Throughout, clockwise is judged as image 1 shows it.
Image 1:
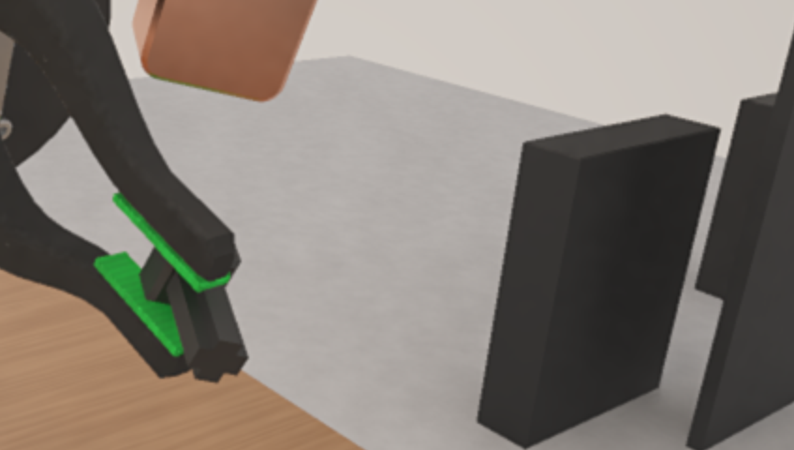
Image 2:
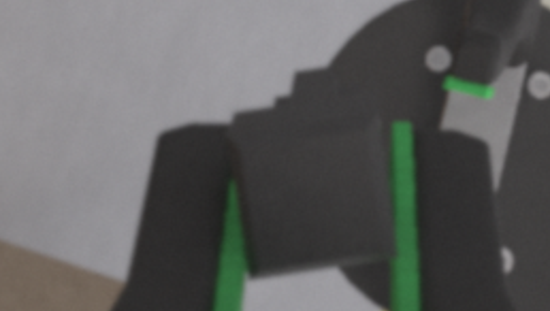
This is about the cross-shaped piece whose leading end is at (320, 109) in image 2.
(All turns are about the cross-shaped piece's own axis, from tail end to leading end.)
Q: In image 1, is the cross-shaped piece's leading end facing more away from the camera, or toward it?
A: Toward

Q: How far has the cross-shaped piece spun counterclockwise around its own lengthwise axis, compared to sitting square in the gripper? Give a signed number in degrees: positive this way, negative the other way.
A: -11
